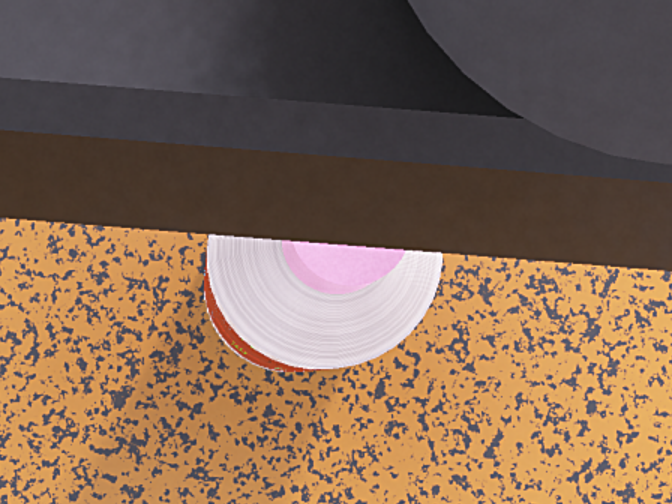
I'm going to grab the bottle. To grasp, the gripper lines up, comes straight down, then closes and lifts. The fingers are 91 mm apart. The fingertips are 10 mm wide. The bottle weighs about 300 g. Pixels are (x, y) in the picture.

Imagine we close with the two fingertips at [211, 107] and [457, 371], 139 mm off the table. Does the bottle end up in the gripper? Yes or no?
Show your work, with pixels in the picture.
Way in: clear.
The fingers overlap it by 24 mm from their tips.
Width at the pads: 27 mm
Once gripped, the pads press on it head-on.
Weight: about 300 g
Center of mass: [307, 269], 1 mm horizontally from the middle of where it's gripped
The pads can hold that.
Answer: Yes
